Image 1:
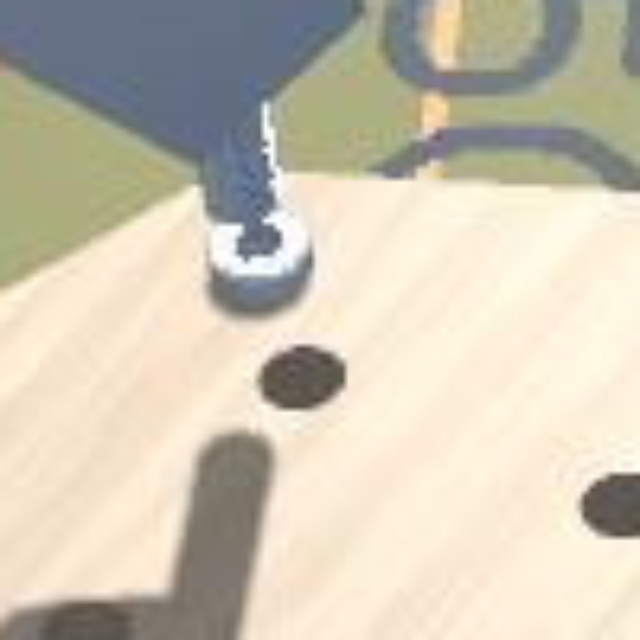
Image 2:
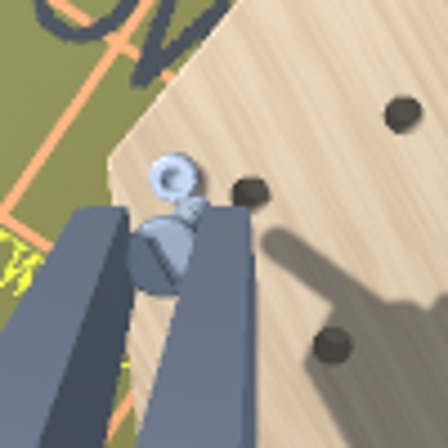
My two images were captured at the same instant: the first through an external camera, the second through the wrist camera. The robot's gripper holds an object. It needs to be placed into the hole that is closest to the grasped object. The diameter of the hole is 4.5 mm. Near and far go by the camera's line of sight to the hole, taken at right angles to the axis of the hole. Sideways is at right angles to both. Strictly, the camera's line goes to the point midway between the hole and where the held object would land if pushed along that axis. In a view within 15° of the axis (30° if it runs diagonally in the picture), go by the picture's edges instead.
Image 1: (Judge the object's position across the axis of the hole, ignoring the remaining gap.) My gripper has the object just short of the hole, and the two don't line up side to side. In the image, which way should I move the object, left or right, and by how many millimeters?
Right, 1.3 mm

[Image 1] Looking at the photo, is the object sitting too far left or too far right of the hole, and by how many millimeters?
Too far left, 1.3 mm

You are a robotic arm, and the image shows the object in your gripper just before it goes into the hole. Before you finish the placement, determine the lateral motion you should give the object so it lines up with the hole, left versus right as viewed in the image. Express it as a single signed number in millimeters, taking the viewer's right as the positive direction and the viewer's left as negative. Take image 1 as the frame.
+1.3 mm

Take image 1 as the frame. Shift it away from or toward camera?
Toward

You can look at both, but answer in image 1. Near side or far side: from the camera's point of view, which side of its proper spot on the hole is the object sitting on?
Far side
